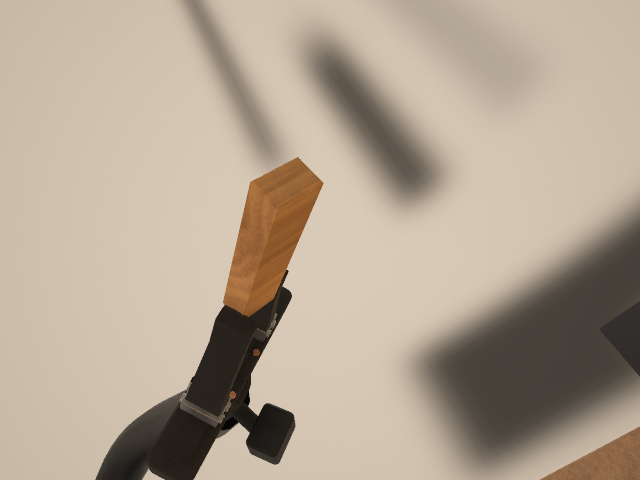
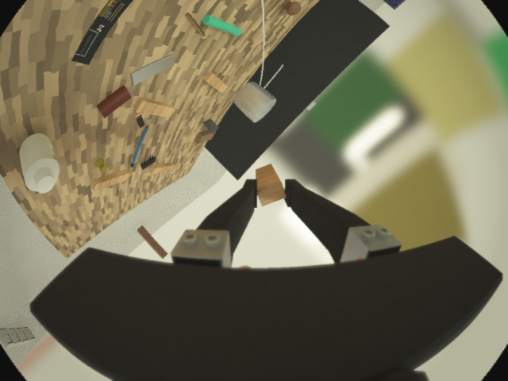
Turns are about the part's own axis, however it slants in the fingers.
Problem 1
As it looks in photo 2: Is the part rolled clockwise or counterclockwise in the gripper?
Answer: counterclockwise
